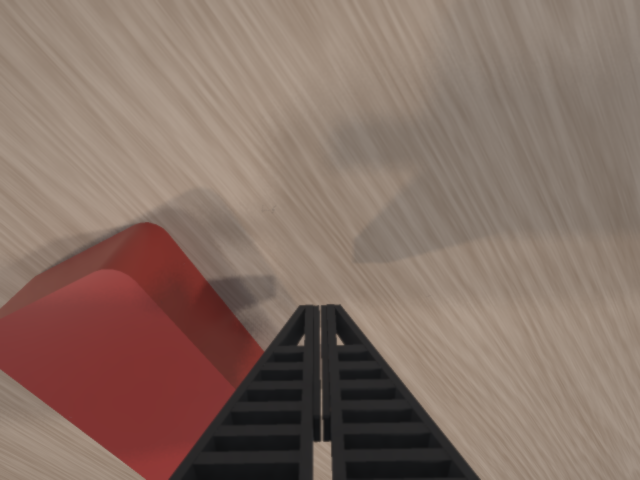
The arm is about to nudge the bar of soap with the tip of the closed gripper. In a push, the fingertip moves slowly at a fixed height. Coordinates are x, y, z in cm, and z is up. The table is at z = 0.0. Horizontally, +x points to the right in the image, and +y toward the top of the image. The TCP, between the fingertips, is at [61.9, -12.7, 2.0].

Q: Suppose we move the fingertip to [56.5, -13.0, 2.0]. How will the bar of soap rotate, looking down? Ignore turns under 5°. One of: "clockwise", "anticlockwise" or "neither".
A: anticlockwise

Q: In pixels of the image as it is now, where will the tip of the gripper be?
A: [124, 326]

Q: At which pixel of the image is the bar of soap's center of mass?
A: [156, 367]
